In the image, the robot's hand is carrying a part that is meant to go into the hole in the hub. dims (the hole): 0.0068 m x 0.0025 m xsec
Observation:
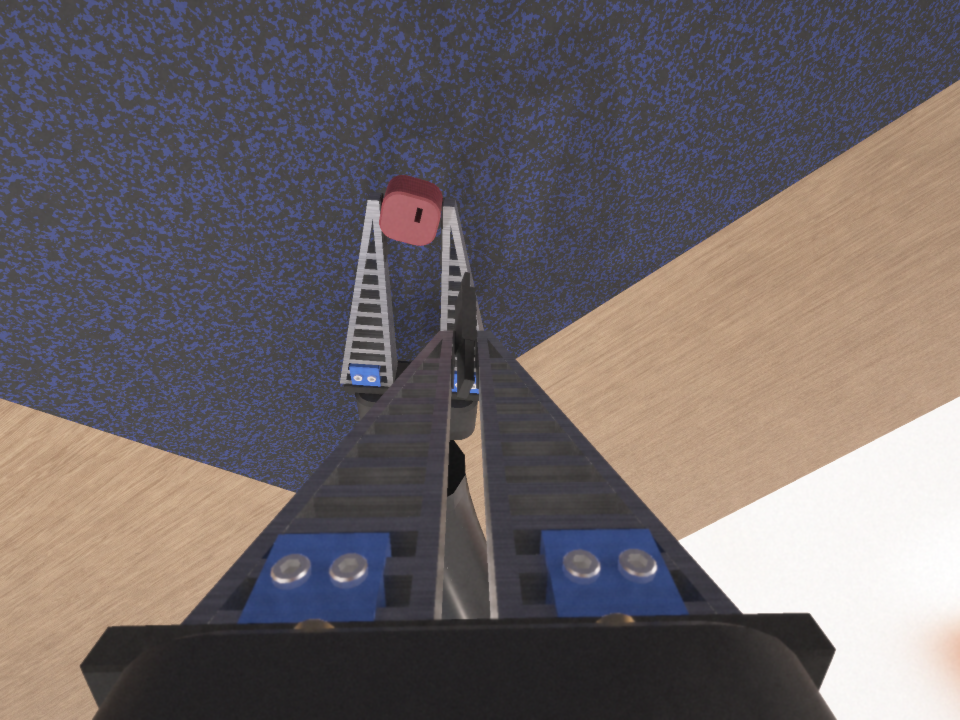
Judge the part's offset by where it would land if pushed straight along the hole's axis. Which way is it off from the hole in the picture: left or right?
Right
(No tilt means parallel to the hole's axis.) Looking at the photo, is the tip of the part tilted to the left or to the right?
To the left.
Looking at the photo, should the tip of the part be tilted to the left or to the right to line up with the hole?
To the right.
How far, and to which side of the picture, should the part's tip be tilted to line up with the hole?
2° to the right
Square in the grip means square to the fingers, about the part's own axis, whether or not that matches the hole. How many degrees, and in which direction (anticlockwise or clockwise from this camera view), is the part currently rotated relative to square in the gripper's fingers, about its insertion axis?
17°, clockwise
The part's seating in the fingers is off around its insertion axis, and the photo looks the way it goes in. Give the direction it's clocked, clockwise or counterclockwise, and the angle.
clockwise, 17°
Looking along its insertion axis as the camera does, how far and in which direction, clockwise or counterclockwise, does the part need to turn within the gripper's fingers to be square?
It needs to turn 17° counterclockwise in the fingers.
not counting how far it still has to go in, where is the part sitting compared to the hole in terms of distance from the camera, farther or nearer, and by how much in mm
farther, 9 mm
